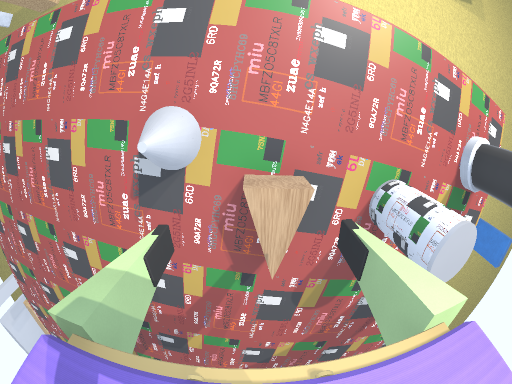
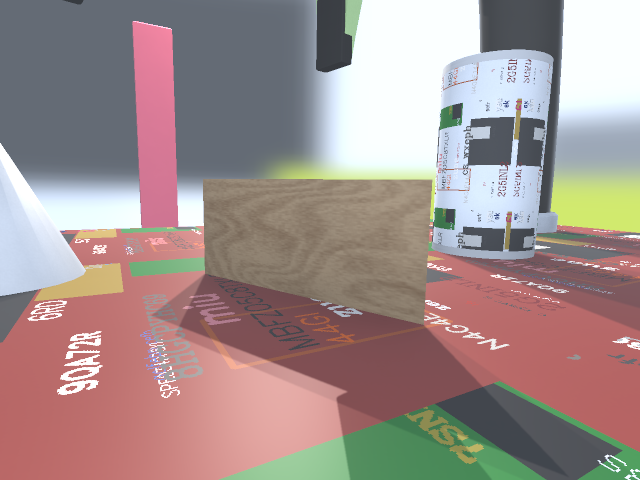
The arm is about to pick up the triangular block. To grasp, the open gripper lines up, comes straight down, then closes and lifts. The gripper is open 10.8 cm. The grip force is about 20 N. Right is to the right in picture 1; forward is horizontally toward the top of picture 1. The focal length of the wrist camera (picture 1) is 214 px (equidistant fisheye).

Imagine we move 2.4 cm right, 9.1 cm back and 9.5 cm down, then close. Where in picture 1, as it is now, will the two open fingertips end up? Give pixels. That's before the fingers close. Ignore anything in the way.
[229, 260] and [317, 256]

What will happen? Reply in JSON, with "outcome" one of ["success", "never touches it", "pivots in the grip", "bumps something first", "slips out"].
{"outcome": "success"}
